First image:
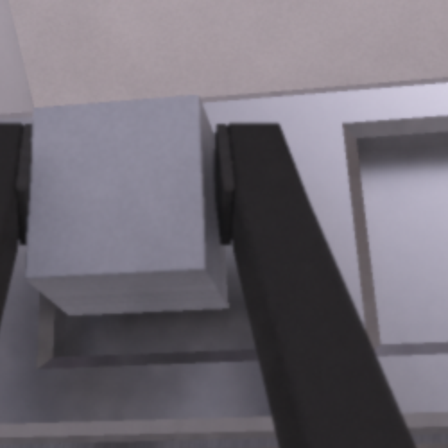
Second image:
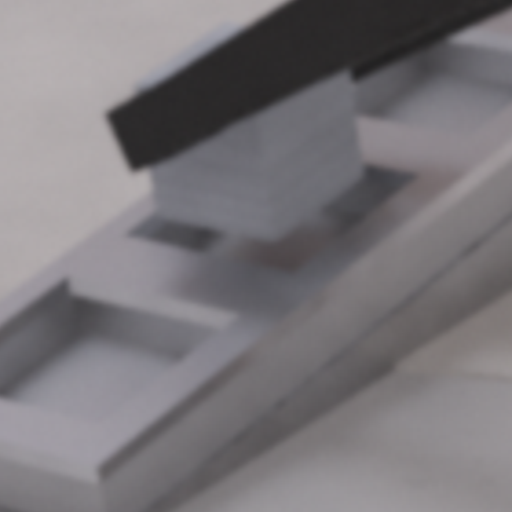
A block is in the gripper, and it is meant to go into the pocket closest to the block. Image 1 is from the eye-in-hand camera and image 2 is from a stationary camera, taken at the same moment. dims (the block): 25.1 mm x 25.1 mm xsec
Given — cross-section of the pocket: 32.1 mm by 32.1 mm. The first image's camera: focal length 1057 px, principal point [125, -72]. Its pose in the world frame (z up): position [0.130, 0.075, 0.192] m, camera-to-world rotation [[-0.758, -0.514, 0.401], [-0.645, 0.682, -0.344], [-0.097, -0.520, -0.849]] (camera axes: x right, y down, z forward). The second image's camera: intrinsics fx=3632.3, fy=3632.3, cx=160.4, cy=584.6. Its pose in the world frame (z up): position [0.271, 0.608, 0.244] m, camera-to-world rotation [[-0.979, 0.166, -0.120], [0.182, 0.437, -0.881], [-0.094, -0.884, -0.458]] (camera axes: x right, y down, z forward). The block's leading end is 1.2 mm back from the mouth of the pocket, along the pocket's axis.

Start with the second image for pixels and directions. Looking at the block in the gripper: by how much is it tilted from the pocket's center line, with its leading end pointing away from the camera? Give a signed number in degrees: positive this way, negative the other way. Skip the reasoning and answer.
0
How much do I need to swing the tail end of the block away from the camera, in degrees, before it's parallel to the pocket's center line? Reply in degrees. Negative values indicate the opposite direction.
0
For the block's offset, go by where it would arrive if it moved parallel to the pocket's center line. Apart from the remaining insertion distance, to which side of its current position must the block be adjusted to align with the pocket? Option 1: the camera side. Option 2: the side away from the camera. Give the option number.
1
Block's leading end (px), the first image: [146, 231]
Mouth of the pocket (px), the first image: [149, 245]
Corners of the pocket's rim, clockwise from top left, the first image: [56, 156], [242, 142], [255, 346], [49, 355]
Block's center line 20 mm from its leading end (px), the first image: [121, 193]
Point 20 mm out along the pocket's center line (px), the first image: [122, 209]
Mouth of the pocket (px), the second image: [271, 204]
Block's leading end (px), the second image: [261, 196]
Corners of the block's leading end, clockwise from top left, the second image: [157, 217], [246, 152], [364, 176], [275, 242]
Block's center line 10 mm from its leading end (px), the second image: [252, 143]
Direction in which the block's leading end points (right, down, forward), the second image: [0.16, 0.83, 0.53]
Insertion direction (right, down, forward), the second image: [0.17, 0.83, 0.53]
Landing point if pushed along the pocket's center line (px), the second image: [262, 203]
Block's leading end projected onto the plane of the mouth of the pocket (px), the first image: [148, 233]
